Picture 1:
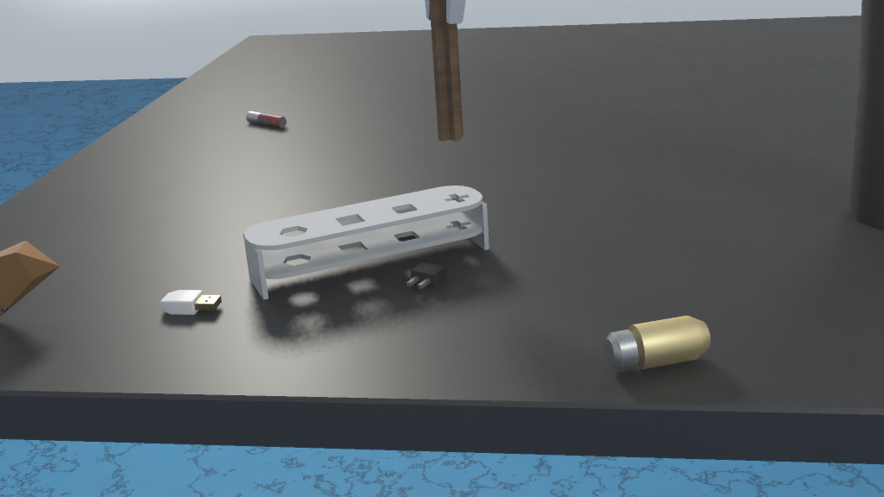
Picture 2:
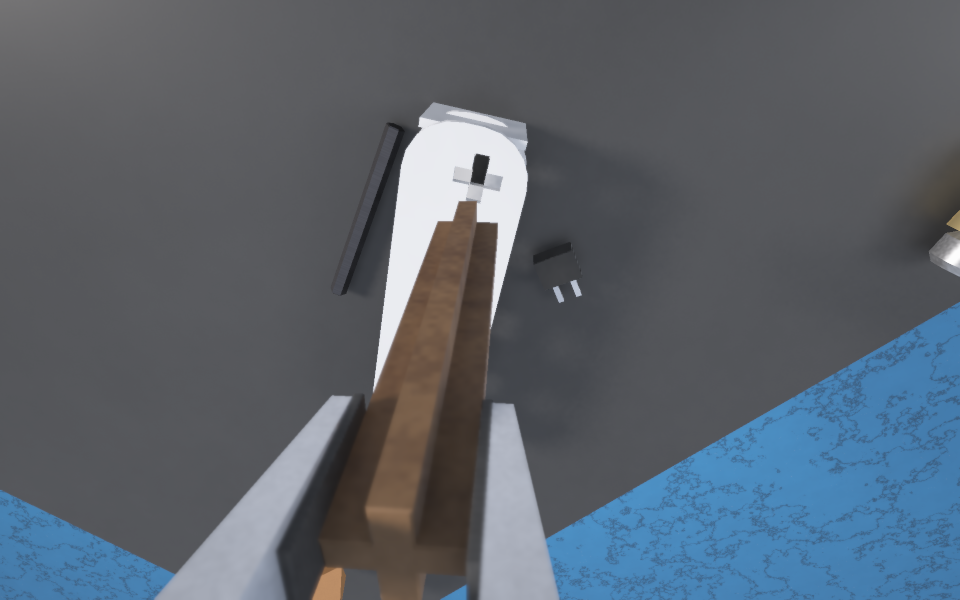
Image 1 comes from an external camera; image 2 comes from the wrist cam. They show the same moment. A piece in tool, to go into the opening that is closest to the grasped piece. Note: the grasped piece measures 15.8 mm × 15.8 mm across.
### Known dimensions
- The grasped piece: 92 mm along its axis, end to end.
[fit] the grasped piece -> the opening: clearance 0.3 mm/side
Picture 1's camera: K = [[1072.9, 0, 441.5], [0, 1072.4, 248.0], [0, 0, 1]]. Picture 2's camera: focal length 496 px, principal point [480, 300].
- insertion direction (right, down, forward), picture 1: [0.06, 0.92, 0.38]
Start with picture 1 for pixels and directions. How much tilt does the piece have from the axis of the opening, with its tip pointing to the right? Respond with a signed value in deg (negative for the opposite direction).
0
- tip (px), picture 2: [468, 229]
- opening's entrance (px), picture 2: [477, 179]
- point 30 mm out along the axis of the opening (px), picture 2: [470, 209]
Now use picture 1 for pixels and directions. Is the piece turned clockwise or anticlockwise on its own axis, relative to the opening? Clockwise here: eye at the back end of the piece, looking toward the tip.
anticlockwise
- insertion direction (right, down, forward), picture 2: [0.06, -0.50, 0.86]
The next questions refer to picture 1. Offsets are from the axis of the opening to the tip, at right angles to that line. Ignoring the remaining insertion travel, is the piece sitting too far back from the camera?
No.
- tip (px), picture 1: [451, 138]
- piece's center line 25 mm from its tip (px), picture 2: [458, 272]
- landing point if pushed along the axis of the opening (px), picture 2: [477, 184]
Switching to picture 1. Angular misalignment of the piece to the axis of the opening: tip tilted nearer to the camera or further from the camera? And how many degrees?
0°
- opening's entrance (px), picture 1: [456, 198]
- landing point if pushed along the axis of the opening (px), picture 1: [454, 198]
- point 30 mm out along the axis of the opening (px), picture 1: [454, 153]
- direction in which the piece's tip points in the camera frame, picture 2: [0.06, -0.50, 0.86]
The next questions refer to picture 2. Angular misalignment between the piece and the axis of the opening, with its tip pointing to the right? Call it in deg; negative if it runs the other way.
0
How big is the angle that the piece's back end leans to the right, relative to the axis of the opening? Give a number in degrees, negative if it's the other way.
0
